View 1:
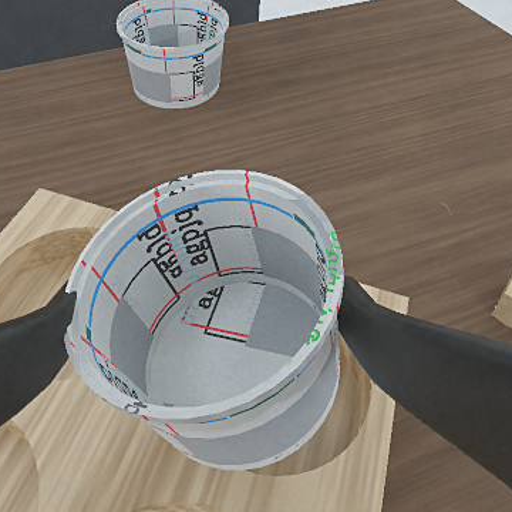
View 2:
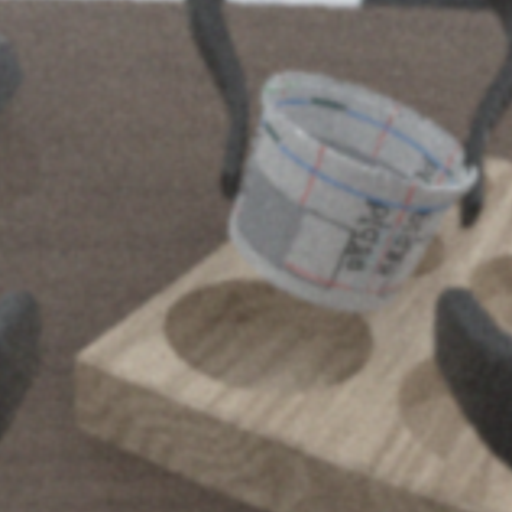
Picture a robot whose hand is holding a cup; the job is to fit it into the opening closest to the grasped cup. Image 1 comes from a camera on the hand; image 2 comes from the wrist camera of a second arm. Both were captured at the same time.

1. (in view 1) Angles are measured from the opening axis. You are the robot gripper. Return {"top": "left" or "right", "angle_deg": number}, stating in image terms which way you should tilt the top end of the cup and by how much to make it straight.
{"top": "right", "angle_deg": 15}

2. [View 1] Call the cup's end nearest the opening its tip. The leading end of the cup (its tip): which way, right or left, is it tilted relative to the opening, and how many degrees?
Right, 15°

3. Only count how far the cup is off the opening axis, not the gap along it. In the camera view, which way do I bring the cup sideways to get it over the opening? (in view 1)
To the right

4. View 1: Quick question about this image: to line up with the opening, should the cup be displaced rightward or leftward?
It should be displaced rightward.

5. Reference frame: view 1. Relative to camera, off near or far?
Near

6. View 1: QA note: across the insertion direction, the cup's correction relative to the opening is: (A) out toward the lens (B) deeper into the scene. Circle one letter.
B

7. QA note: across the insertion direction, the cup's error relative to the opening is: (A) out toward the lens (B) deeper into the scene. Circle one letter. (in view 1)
A
